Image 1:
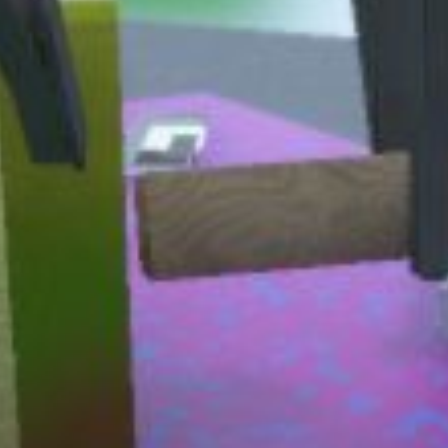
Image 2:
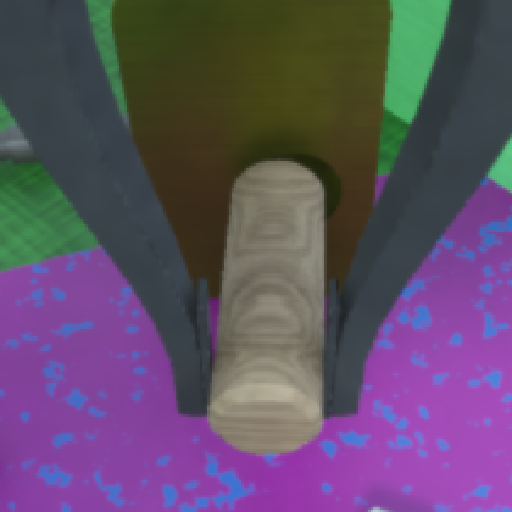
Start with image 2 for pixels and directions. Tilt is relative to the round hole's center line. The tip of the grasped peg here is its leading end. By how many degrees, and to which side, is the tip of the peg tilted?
2° to the right
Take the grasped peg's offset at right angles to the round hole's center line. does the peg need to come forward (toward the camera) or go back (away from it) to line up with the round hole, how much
back, 3 mm
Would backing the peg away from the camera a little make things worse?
No
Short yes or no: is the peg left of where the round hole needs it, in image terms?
Yes
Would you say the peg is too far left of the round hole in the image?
Yes
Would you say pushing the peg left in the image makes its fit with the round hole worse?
Yes
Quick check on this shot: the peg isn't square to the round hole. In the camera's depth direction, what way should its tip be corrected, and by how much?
Toward the camera, 2°
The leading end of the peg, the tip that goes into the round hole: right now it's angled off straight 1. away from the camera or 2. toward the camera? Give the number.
1
